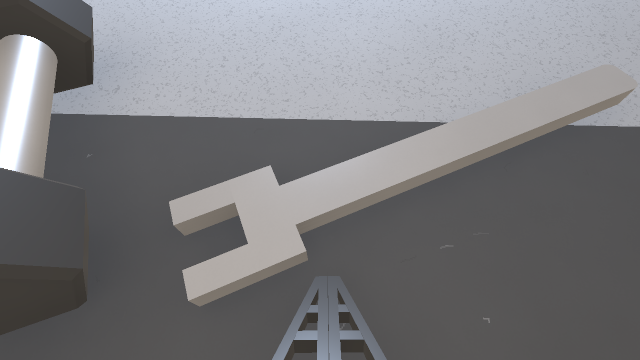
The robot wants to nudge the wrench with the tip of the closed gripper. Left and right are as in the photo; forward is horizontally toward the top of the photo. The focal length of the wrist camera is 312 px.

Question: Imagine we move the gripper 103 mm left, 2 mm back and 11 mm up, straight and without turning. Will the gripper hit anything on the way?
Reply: Yes

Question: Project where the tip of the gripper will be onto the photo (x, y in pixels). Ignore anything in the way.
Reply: (59, 280)
